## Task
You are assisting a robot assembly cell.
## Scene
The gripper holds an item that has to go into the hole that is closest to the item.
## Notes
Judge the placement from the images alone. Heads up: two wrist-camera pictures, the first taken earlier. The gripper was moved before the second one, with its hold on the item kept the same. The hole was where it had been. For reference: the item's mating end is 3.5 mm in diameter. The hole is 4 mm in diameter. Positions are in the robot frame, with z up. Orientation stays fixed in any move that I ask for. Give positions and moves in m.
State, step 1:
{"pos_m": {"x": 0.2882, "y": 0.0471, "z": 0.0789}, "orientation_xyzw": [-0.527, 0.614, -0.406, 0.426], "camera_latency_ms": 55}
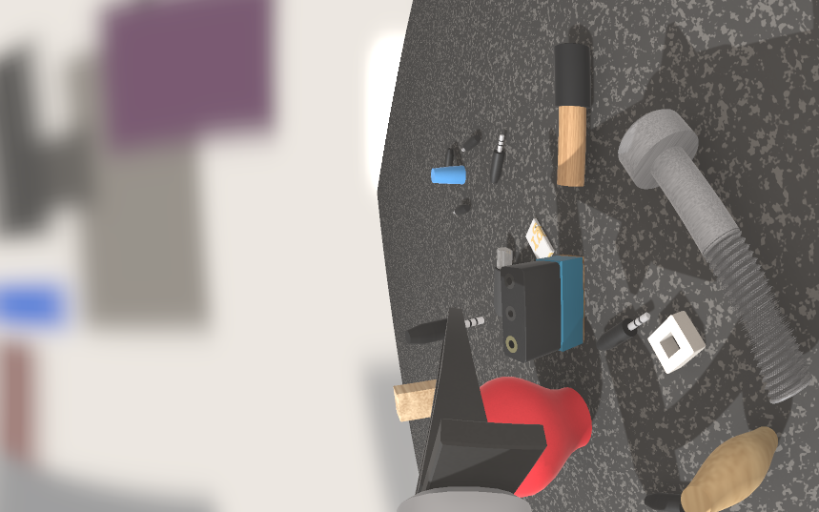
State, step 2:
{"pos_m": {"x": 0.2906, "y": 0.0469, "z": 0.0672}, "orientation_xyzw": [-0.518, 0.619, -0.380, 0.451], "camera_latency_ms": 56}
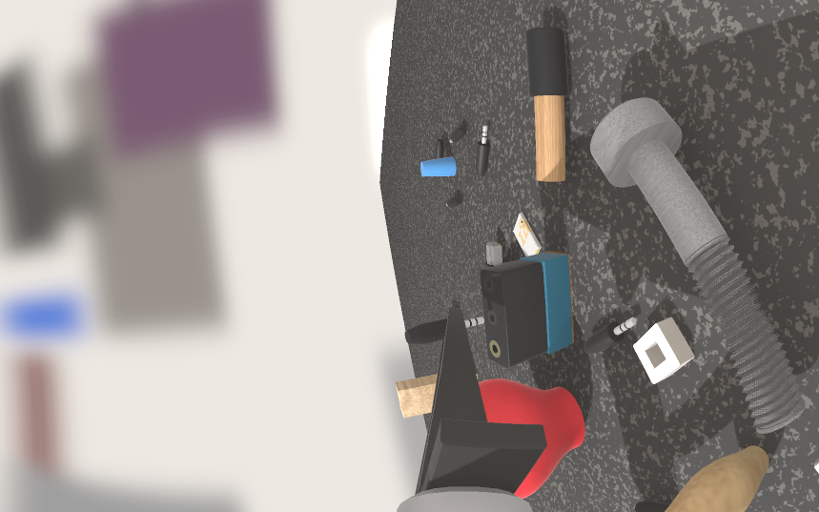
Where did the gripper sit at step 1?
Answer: {"x": 0.2882, "y": 0.0471, "z": 0.0789}
